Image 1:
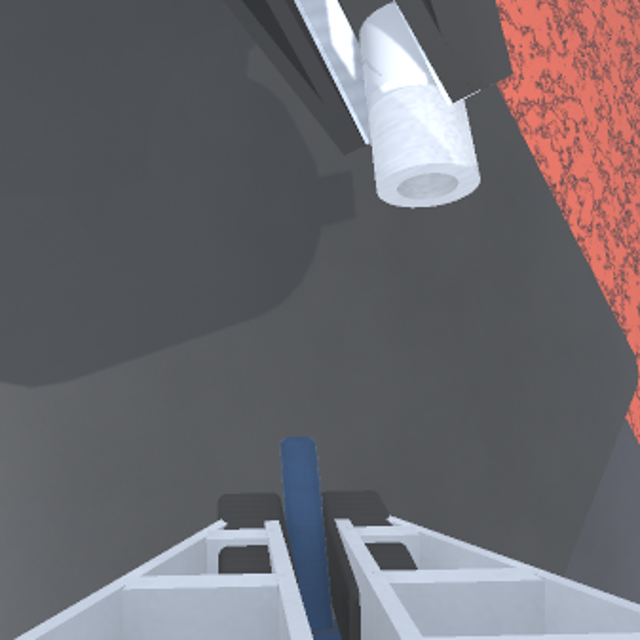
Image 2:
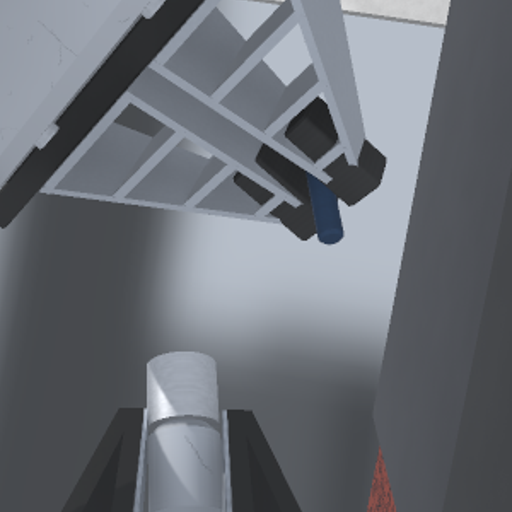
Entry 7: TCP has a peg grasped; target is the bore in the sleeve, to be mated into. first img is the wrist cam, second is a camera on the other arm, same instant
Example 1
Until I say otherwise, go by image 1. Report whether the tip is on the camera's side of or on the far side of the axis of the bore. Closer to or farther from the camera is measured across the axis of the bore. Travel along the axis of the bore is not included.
Far side

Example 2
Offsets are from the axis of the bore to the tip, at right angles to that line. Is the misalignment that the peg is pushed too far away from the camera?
Yes

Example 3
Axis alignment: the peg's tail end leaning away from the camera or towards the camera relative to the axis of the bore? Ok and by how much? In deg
Away, 1.1°

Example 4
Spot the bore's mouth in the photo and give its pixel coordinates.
(427, 186)

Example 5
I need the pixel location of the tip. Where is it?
(297, 437)

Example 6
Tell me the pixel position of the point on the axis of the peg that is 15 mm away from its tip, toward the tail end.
(308, 577)

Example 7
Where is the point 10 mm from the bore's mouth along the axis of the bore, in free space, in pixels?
(441, 274)

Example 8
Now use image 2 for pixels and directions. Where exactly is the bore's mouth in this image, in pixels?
(181, 365)

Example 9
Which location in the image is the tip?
(331, 239)

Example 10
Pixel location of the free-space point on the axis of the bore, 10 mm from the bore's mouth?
(179, 307)

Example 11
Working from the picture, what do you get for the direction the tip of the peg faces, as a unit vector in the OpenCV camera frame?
[0.08, 0.81, -0.58]

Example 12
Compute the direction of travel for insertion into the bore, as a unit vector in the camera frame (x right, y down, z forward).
[0.06, 0.84, -0.54]

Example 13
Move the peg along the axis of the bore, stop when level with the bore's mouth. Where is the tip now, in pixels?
(351, 367)

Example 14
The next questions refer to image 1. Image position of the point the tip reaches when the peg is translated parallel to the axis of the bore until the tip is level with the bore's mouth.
(291, 260)

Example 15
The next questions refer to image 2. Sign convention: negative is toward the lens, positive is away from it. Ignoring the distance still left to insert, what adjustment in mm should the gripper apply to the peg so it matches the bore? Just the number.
-7.1

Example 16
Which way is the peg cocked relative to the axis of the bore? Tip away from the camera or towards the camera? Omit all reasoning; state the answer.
Towards

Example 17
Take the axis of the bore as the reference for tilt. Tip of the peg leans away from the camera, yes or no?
No

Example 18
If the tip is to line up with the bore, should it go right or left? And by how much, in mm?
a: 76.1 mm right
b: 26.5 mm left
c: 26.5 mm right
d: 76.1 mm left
b

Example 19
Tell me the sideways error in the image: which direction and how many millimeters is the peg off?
Right, 26.5 mm
